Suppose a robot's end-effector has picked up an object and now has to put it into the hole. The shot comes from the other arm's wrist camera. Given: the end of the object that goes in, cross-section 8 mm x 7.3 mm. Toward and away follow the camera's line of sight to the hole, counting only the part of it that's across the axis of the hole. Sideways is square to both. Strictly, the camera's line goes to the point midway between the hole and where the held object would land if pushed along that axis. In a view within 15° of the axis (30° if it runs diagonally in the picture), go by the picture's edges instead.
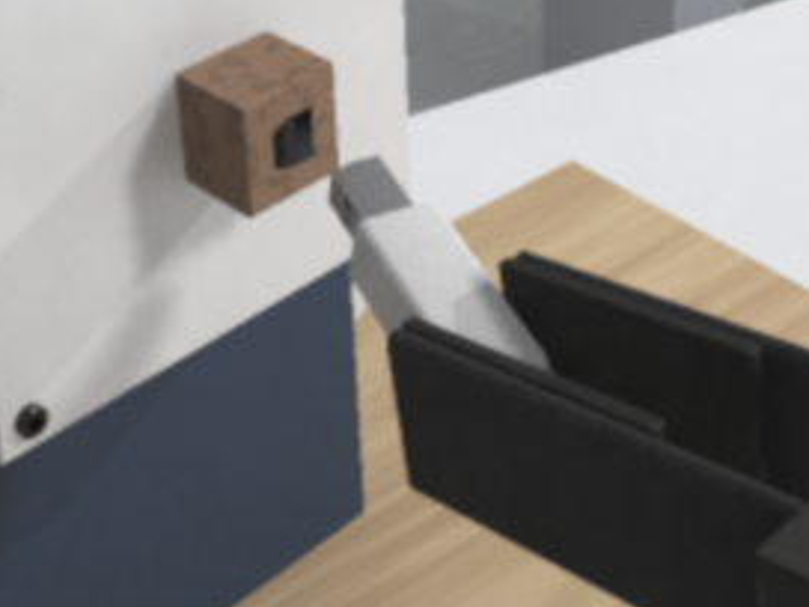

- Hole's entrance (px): (293, 141)
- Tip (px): (351, 180)
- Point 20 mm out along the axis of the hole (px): (391, 194)
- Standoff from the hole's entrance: 10.0 mm
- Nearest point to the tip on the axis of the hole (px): (341, 167)
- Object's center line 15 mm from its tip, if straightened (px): (428, 222)
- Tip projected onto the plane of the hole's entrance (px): (304, 154)
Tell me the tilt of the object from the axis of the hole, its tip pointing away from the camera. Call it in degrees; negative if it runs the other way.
3
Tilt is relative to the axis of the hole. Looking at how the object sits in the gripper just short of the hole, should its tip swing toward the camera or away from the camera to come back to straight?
Its tip should swing 3° toward the camera.
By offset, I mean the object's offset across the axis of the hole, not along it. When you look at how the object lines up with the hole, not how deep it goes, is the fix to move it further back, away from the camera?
No
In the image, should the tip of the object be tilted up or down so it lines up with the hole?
down
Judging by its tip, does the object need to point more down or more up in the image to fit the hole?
down
